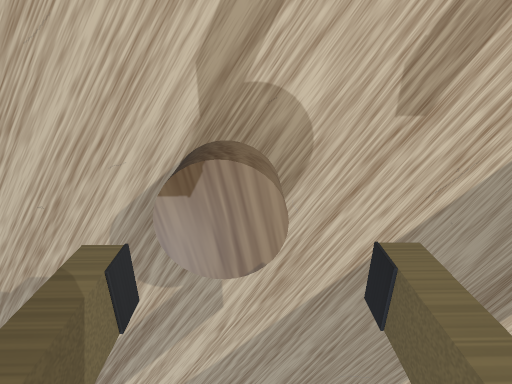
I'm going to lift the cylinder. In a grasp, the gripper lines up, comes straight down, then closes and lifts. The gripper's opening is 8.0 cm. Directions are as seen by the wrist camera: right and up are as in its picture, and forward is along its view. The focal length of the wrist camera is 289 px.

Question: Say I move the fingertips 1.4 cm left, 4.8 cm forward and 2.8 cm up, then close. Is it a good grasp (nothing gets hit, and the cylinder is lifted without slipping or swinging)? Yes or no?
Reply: Yes

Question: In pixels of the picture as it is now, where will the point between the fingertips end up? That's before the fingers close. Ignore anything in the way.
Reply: [225, 190]

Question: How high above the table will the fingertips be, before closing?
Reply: 1.3 cm

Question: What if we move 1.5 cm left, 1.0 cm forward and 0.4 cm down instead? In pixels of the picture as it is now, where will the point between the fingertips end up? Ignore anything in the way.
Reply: [212, 276]

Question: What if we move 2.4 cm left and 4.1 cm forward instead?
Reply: [204, 248]
